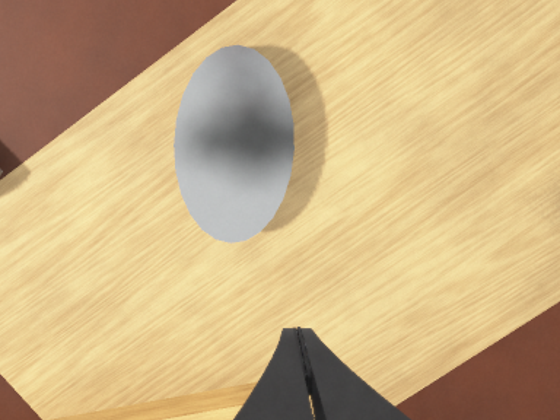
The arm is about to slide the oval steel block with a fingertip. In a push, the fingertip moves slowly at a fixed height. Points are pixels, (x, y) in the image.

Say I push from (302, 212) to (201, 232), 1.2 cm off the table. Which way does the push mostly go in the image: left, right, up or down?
left

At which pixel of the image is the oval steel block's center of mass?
(234, 144)

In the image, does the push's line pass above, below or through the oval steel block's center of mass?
Below it

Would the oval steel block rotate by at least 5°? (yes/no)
yes
